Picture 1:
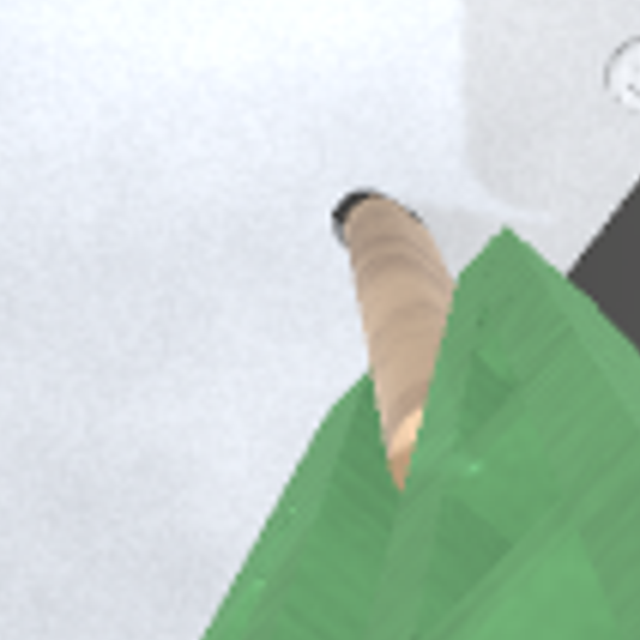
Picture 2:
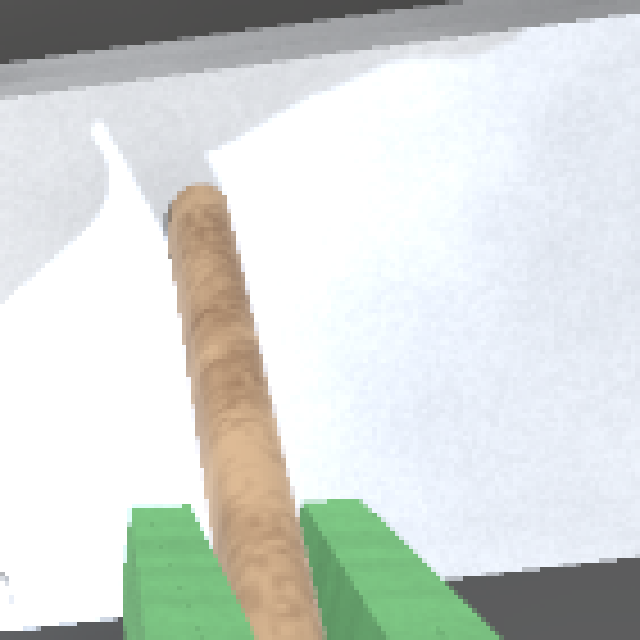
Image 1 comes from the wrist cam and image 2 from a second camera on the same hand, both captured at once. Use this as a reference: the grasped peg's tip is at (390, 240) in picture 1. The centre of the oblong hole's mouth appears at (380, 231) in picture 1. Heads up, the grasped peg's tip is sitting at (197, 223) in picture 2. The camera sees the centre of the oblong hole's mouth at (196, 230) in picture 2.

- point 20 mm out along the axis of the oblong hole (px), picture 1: (397, 319)
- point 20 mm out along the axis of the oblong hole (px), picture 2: (250, 301)
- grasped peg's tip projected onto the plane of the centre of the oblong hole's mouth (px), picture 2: (195, 220)
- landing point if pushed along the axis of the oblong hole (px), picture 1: (389, 237)
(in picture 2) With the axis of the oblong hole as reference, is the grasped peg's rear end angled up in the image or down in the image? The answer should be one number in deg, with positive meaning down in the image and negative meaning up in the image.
9
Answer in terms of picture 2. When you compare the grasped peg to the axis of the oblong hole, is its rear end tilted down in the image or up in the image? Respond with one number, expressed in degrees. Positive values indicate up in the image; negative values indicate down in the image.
-9
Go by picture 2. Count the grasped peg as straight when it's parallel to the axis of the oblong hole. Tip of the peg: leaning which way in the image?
Right
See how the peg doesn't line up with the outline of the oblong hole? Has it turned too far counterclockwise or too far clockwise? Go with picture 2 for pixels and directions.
clockwise
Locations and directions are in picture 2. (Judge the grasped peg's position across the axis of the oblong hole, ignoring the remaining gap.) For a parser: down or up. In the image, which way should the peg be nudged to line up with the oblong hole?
down
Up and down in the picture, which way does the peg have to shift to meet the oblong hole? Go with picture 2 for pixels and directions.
Down
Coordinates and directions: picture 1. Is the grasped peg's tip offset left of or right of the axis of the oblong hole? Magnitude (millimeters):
right, 0.7 mm
